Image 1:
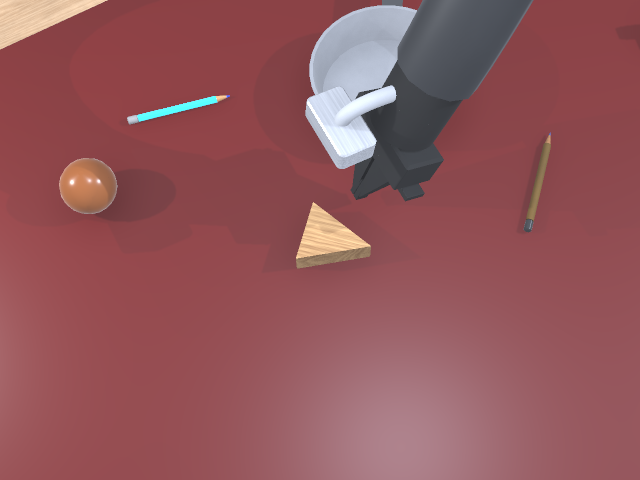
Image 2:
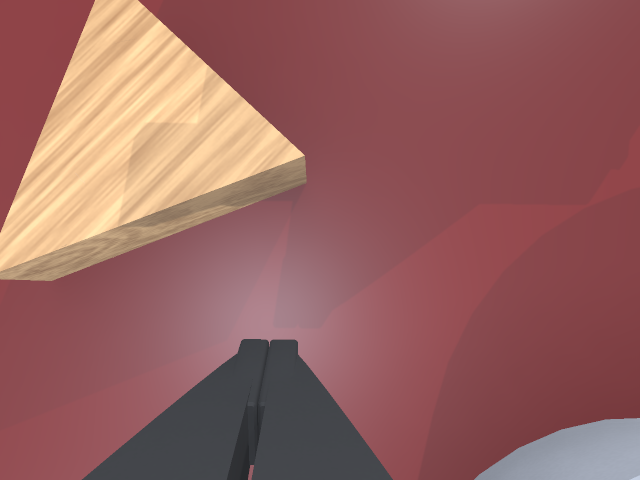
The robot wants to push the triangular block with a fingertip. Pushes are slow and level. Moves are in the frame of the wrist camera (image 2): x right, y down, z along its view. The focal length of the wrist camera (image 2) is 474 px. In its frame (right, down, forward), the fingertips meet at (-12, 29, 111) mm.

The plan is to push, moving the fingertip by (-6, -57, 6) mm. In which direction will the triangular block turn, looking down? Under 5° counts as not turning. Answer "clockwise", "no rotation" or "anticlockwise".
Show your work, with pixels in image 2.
The push goes from (270, 365) to (248, 127).
In image 2, it goes mostly up.
The center of mass is at (153, 149).
The push's line passes right of the center of mass.
Pushing up, right of the center of mass, turns it counterclockwise.
Answer: anticlockwise
